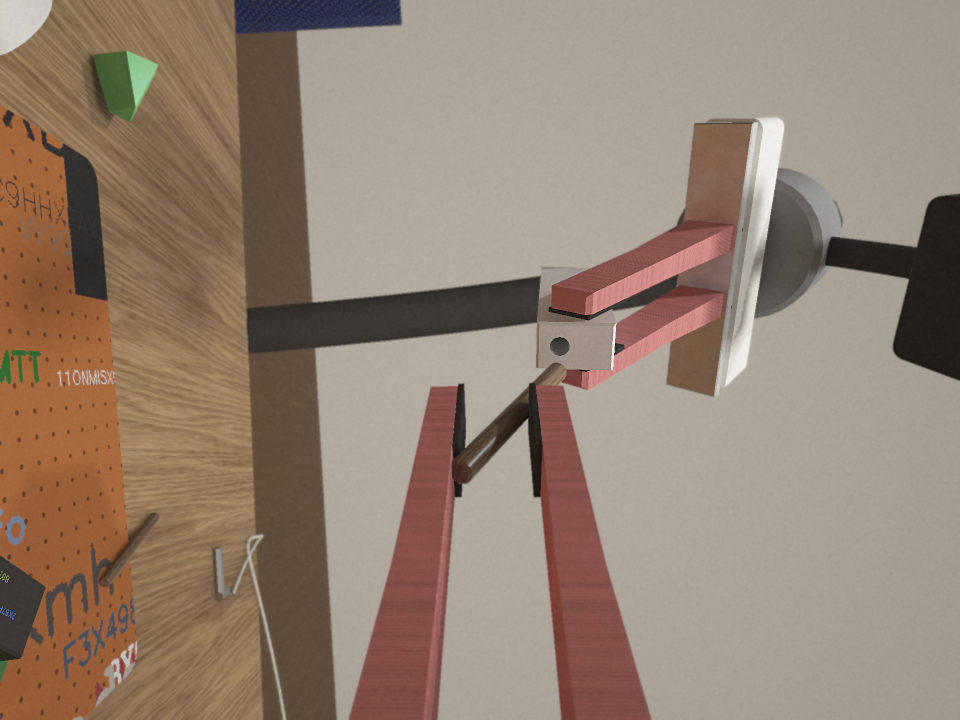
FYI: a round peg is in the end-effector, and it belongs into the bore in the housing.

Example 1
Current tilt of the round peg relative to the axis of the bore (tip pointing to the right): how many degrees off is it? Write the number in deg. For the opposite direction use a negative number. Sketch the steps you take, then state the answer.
Tip at (557, 371)
50 mm back along its center line: (480, 451)
If it were straight, that would be at (558, 463)
The difference has a component of 78.8 px to the left
At about 4.65 px/mm, that's 78.8 / 4.65 = 16.9 mm
Its back end leans asin(16.9 / 50) = 20° that way, so its tip points to the right
Final answer: 20
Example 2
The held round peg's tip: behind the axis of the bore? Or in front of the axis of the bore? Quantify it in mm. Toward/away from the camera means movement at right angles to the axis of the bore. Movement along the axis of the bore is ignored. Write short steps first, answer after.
Tip at (557, 371), bore at (559, 346)
Gap along the axis ≈ 9.2 mm
Pushed straight in, it lands at (557, 359)
Its miss has a component of 12.5 px away from the viewer
Scale that way ≈ 3.12 px/mm
Offset = 12.5 / 3.12 = 4.0 mm
Final answer: 4.0 mm behind
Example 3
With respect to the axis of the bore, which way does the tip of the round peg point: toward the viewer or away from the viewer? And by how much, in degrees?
1° away
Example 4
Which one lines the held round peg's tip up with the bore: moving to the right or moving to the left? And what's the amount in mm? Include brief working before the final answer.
Tip at (557, 371), bore at (559, 346)
Gap along the axis ≈ 9.2 mm
Pushed straight in, it lands at (557, 359)
Its miss has a component of 2.0 px to the left
Scale that way ≈ 3.38 px/mm
Offset = 2.0 / 3.38 = 0.6 mm
Final answer: 0.6 mm right
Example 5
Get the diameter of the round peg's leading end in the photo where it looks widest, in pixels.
15
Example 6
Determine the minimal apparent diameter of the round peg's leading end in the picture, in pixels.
13
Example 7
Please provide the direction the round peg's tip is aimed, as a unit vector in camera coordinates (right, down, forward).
[0.45, -0.34, 0.83]
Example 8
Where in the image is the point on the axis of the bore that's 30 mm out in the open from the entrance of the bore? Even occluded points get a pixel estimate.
(560, 388)
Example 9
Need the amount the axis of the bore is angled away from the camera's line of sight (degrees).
21
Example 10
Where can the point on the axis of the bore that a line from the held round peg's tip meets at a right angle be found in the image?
(559, 358)
